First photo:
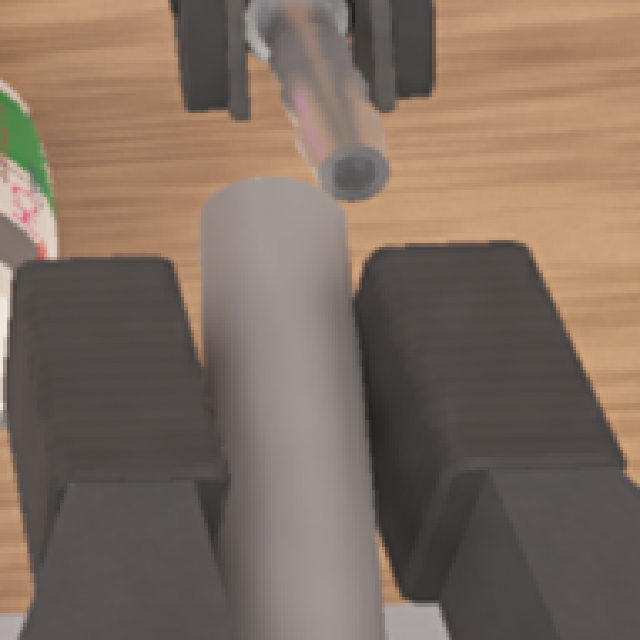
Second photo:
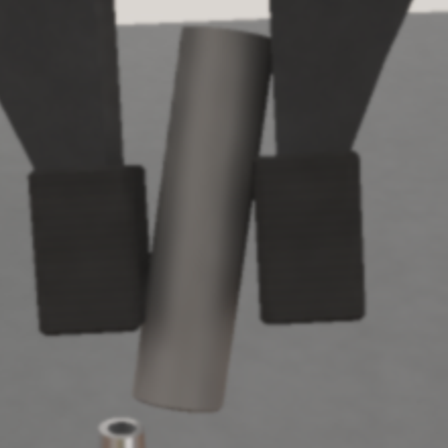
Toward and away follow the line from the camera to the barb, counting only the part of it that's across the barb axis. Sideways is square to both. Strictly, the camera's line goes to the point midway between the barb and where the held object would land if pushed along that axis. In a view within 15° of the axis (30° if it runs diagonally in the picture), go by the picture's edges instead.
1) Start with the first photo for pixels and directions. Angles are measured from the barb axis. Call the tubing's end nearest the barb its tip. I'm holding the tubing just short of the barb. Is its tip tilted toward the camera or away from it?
Toward the camera.
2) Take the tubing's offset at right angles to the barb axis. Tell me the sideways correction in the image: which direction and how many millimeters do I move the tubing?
Right, 6.1 mm
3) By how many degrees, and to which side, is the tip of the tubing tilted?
10.2° to the right
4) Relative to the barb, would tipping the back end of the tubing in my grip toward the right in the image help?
Yes
